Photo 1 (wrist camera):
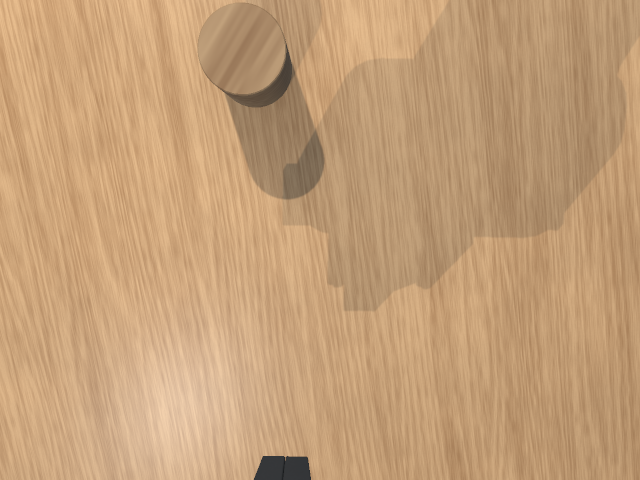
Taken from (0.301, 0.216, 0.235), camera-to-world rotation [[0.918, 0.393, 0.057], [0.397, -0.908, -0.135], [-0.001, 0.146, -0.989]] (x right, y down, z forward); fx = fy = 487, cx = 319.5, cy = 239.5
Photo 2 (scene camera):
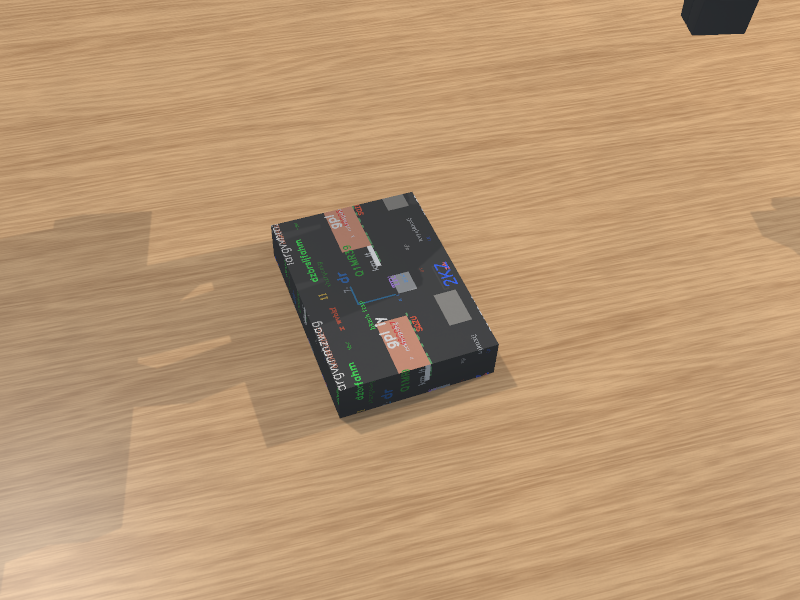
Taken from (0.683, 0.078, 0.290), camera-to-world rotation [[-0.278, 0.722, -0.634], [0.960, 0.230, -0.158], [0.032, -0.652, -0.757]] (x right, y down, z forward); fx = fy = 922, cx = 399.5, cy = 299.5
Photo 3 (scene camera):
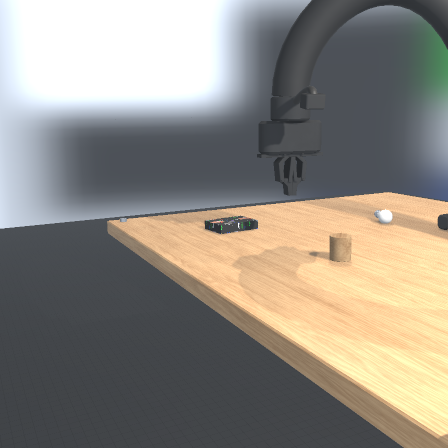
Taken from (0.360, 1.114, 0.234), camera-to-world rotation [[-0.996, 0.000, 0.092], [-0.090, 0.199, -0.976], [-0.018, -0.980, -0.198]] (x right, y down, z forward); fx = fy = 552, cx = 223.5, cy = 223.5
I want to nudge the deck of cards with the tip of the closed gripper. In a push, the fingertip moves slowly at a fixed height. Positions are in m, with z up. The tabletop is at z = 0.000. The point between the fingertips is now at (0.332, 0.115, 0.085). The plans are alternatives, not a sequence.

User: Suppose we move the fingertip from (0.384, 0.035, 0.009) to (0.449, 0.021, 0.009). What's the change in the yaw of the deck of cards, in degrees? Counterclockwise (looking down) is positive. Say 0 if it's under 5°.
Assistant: -15

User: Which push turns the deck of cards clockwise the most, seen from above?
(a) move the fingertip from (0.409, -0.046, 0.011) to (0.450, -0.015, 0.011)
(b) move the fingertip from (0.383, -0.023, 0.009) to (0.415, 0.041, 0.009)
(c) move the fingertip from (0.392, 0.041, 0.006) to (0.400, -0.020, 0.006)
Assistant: (b)

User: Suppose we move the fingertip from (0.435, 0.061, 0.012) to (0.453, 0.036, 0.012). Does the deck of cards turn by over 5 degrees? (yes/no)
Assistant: yes
